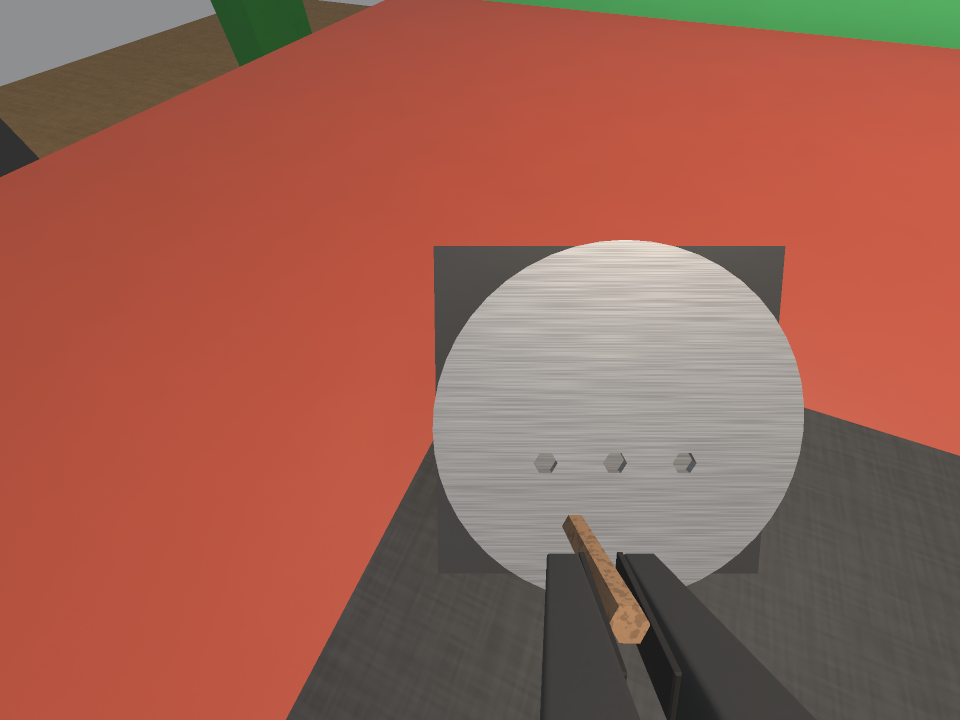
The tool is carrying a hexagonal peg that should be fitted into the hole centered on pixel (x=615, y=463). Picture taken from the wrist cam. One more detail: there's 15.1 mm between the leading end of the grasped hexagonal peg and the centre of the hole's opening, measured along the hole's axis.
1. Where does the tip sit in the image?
[575, 526]
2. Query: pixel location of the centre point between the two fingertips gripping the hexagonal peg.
[598, 569]
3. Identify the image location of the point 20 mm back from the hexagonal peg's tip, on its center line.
[595, 563]
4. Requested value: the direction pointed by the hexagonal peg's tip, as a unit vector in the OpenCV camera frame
[0.00, 0.03, 1.00]
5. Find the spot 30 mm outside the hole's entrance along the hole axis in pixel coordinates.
[658, 513]
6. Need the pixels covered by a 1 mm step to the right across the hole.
3.1
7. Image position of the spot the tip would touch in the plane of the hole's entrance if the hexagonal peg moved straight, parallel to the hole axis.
[563, 499]
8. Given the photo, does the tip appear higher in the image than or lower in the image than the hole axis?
lower
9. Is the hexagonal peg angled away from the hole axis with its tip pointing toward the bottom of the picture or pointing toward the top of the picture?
down
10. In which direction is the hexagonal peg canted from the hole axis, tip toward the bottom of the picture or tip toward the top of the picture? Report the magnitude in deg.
8 deg down
